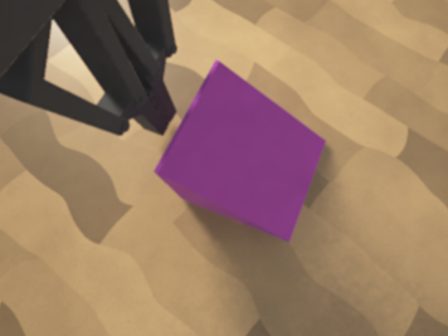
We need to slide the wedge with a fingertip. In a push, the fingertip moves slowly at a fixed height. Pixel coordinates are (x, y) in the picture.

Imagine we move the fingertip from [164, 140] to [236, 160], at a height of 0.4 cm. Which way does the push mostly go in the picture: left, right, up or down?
right

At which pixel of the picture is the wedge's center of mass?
[238, 153]

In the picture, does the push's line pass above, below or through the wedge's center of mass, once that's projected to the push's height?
Through it

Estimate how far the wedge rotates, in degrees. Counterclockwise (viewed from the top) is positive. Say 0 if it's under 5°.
0
